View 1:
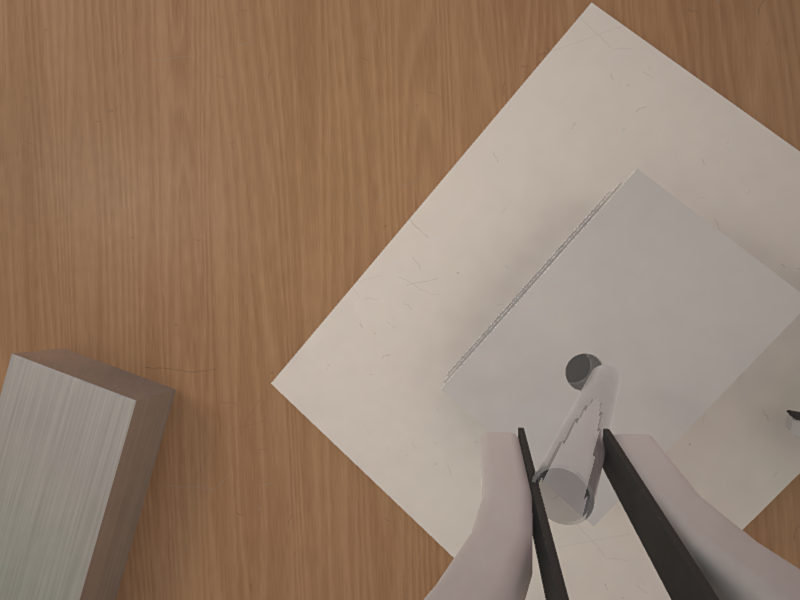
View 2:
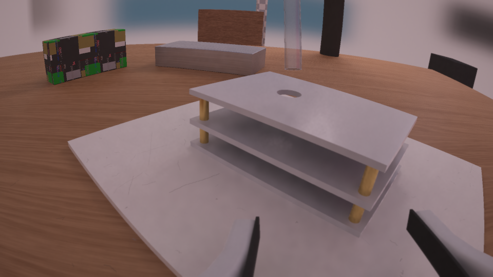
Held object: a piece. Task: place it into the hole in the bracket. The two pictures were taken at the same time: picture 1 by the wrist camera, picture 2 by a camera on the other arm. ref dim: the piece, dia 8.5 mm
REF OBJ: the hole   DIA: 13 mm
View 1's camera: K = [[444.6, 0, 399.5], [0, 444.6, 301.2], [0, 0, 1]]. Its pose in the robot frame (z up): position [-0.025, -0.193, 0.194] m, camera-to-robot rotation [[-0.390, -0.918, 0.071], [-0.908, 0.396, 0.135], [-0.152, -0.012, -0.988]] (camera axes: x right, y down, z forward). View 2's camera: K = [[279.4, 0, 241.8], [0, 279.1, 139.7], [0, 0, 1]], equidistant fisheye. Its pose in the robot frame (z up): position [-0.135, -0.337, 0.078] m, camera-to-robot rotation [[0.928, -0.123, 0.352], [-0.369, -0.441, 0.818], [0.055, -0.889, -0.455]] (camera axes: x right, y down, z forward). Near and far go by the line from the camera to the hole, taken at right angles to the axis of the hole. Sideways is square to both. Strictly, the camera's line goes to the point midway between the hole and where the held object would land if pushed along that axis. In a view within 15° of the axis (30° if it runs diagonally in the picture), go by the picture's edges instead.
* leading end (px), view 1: (605, 378)
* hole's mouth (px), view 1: (585, 372)
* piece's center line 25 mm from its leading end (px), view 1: (598, 397)
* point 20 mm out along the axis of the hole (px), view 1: (603, 382)
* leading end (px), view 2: (293, 69)
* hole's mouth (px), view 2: (289, 93)
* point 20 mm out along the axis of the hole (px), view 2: (293, 55)
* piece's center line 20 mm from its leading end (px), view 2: (292, 30)
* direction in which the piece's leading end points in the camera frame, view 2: [-0.01, 0.99, 0.12]
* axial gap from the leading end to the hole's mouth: 13.4 mm
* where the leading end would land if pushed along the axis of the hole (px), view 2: (290, 94)
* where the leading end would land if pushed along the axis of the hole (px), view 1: (593, 372)
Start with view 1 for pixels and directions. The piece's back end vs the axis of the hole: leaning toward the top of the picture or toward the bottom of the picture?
down
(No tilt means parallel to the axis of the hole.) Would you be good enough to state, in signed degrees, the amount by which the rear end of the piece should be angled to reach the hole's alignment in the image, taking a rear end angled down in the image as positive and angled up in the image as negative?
-12°
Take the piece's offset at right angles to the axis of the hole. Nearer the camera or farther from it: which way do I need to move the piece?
Nearer the camera.
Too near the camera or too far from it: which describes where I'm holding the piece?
Too far from it.
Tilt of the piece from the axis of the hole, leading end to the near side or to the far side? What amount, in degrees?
16° to the far side
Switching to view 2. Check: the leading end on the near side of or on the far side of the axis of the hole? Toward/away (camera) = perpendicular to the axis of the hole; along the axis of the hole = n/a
near side
